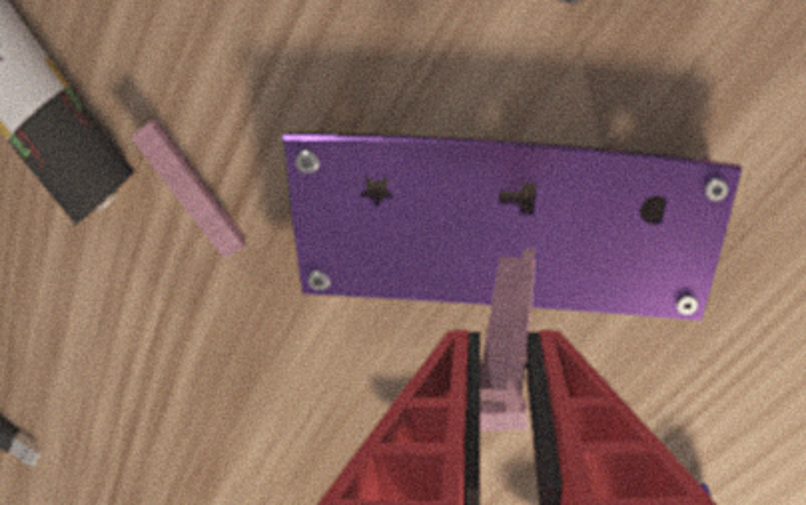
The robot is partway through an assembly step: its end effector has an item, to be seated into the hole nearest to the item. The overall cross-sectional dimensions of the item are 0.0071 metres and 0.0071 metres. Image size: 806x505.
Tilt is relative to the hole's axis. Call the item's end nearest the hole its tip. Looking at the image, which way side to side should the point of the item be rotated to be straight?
Left

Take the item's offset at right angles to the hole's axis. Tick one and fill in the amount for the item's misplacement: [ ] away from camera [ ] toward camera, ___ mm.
Away from camera, 6 mm
